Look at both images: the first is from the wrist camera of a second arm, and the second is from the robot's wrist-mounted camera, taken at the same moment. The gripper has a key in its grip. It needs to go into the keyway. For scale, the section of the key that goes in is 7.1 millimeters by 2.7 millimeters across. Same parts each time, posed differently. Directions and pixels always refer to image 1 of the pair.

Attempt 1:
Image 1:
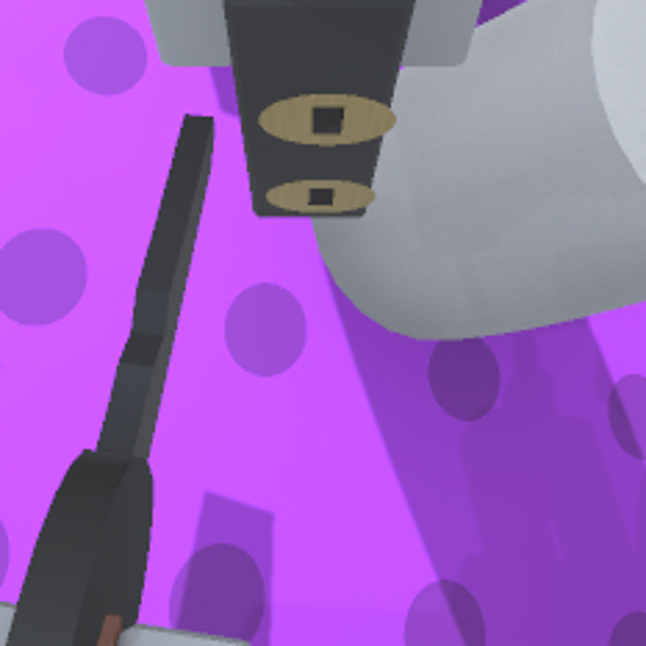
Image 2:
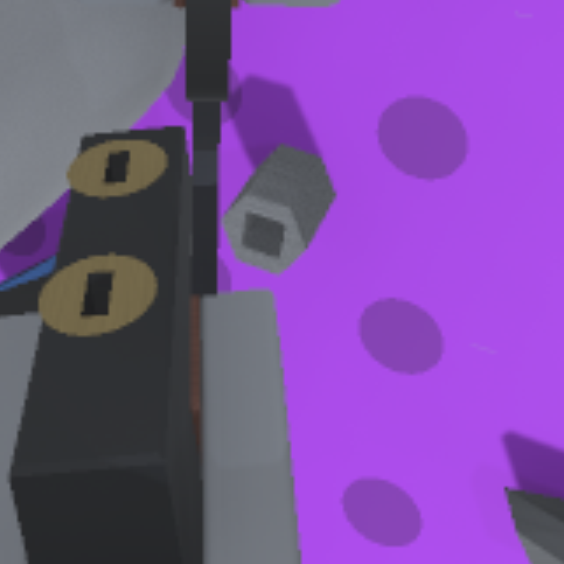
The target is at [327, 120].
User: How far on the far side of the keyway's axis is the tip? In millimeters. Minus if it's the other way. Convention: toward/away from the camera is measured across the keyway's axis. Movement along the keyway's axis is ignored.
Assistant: -1.5

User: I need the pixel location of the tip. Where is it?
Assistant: [200, 121]

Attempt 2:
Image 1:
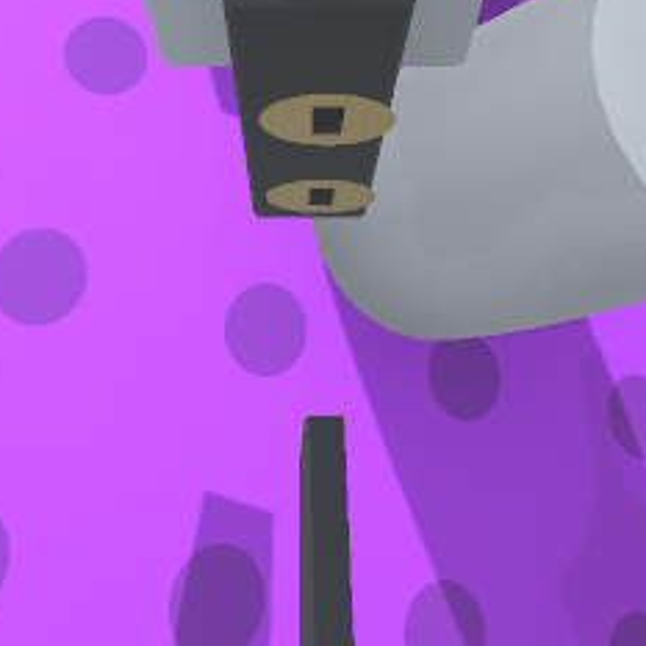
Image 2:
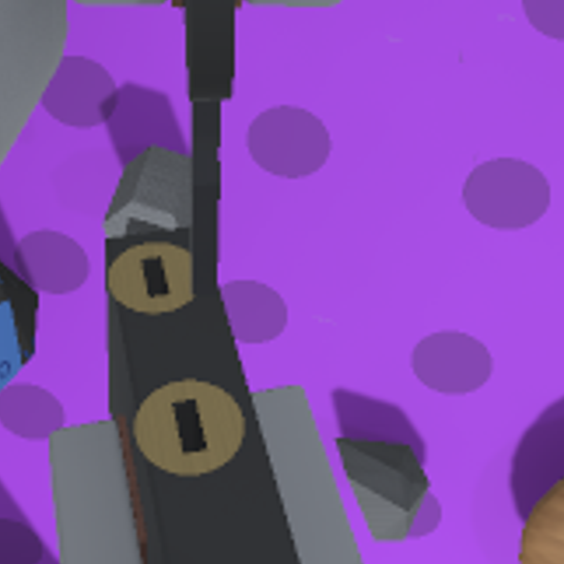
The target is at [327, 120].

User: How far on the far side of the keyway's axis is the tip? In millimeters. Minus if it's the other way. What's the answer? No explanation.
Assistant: -4.1

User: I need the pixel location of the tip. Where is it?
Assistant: [323, 417]

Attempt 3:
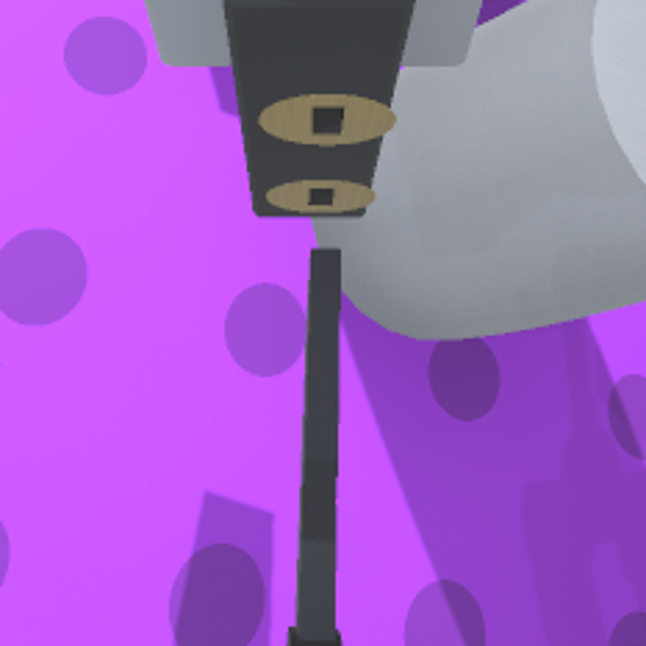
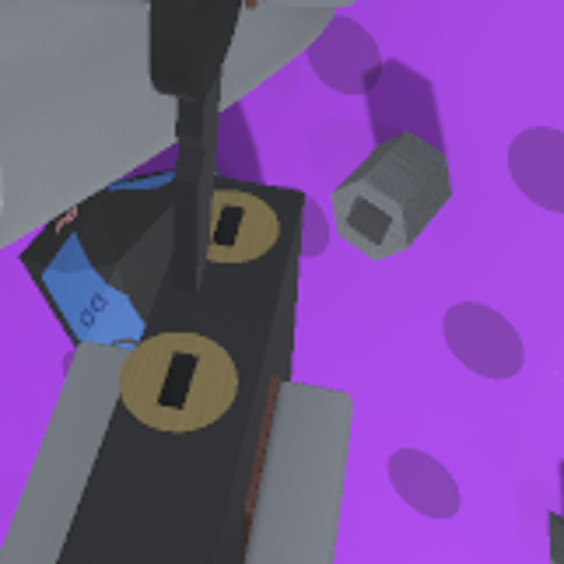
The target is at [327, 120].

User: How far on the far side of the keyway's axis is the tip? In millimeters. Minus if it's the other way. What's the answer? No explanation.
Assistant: 2.6

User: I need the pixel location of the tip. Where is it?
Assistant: [325, 250]

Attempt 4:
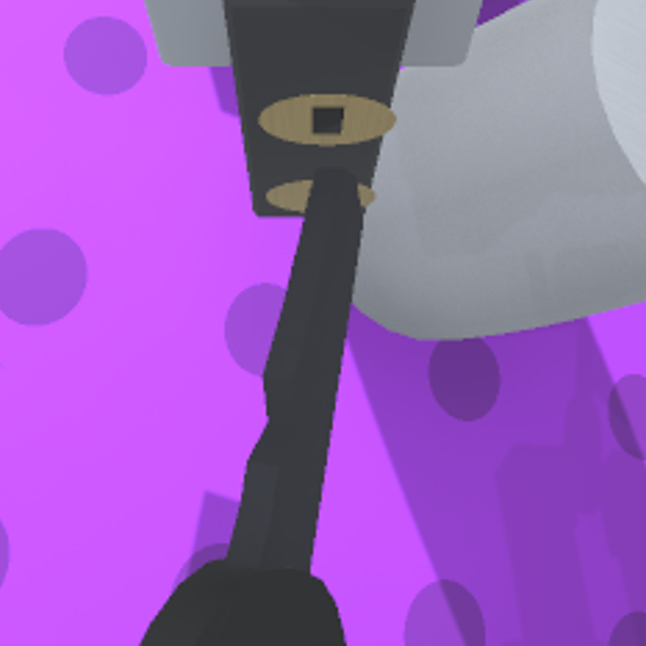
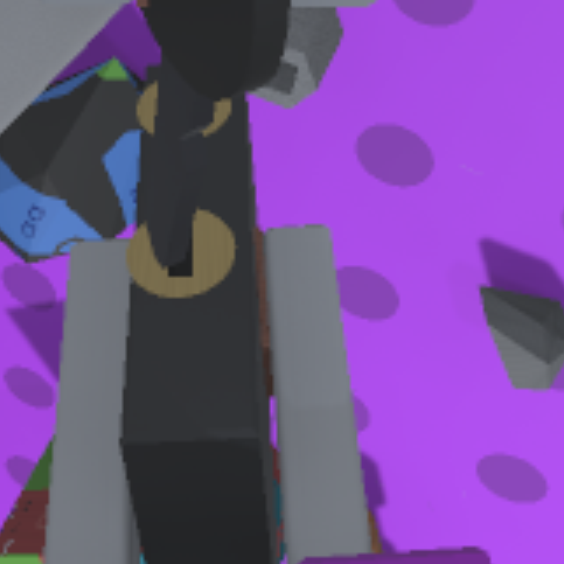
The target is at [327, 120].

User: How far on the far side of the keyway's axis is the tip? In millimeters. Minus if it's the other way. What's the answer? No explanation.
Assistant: -6.9

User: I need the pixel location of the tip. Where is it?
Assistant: [336, 172]

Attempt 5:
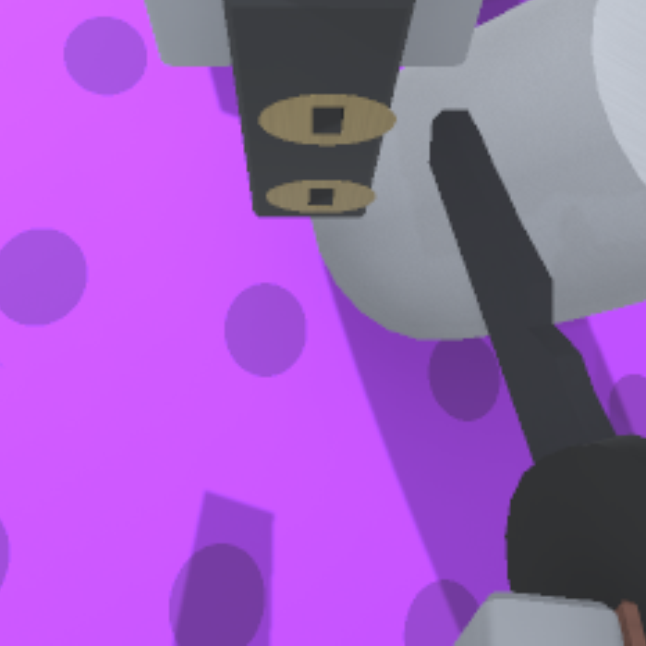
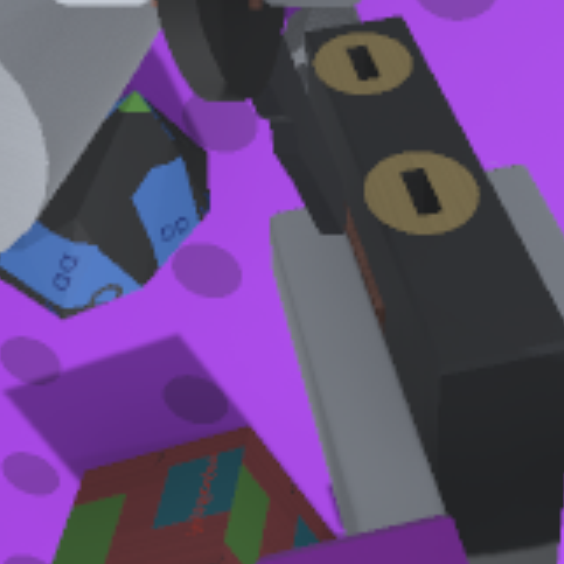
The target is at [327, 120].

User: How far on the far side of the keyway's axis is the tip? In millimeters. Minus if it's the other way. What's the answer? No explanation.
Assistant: -2.1

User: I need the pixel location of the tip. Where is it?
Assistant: [449, 114]

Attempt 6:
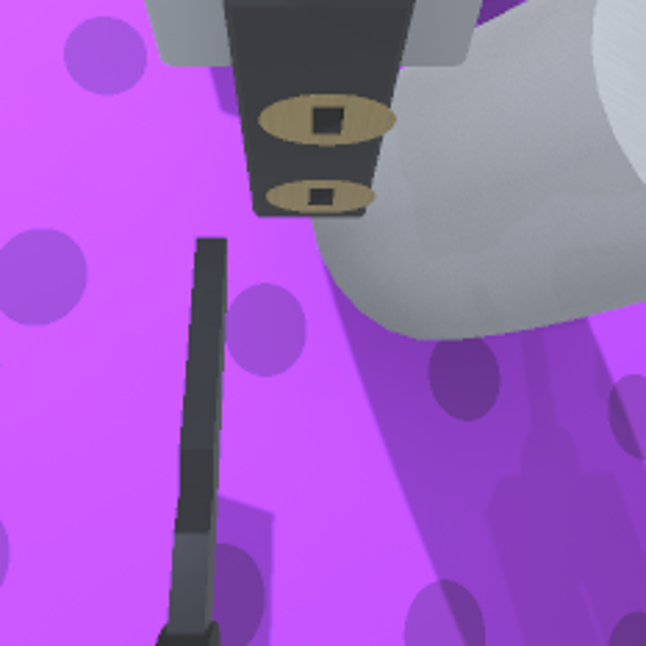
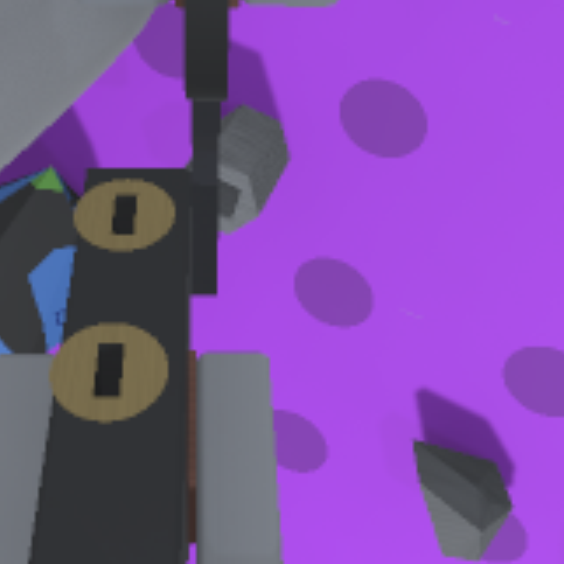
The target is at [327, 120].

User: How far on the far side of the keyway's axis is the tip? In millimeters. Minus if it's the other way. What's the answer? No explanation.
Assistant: 1.6

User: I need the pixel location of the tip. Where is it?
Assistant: [212, 240]
